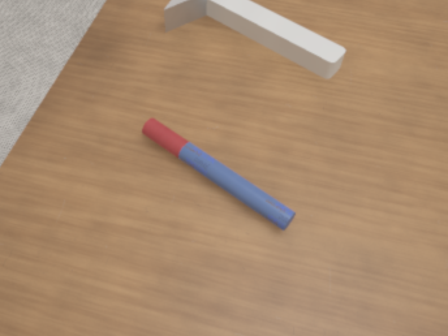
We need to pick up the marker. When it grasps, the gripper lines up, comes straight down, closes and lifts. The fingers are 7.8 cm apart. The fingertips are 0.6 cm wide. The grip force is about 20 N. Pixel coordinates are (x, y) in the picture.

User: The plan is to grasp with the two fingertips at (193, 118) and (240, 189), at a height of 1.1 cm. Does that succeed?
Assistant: No
